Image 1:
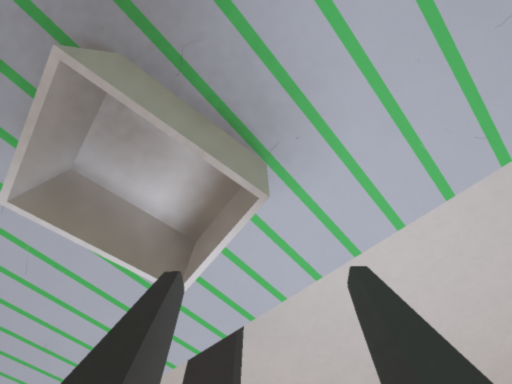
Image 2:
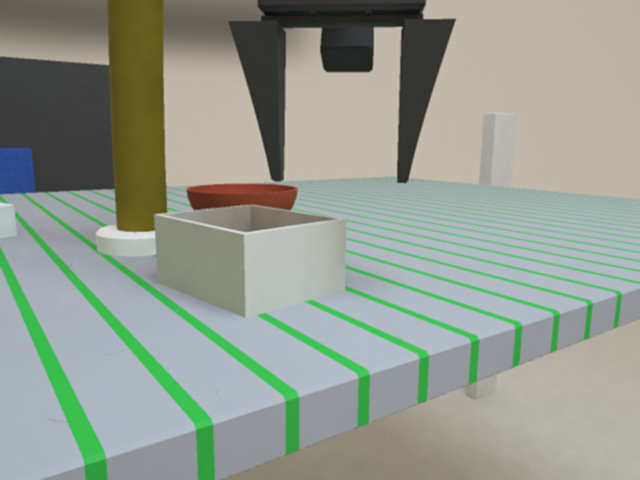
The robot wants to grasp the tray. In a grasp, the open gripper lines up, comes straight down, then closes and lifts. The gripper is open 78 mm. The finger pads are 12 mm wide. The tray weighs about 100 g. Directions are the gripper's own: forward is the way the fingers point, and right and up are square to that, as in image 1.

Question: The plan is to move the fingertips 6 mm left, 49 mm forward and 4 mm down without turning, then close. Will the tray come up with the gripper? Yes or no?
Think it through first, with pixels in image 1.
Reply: Open fingertips: (195, 227) and (314, 223)
Their height above the table: 35 mm
Way in: clear.
The fingers overlap it by 19 mm from their tips.
Width at the pads: 17 mm
Once gripped, the pads press on it head-on.
Weight: about 100 g
Center of mass: (155, 176), 55 mm horizontally from the middle of where it's gripped
The pads can hold that.
Answer: Yes
